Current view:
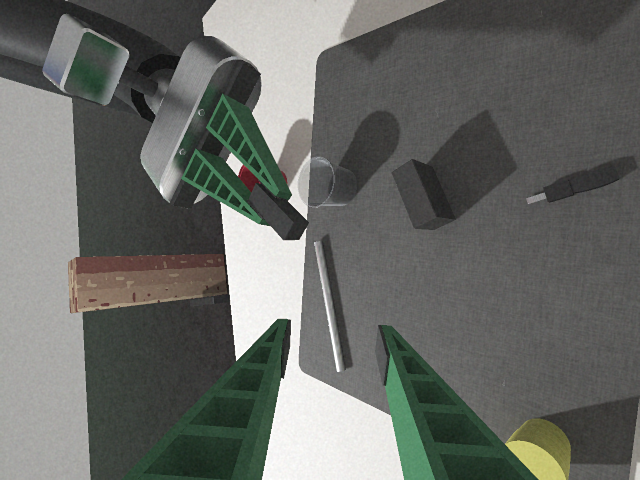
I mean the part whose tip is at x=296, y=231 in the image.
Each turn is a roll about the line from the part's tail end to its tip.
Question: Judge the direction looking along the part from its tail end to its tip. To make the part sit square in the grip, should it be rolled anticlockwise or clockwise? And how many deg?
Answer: 8 deg anticlockwise

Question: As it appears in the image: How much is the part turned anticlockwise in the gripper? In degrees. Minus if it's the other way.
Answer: +8
